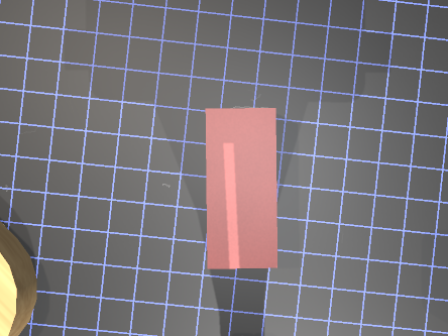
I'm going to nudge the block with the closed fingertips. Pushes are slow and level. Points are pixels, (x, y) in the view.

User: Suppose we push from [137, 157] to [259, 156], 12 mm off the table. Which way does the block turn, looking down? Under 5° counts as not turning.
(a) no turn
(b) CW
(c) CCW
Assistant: b
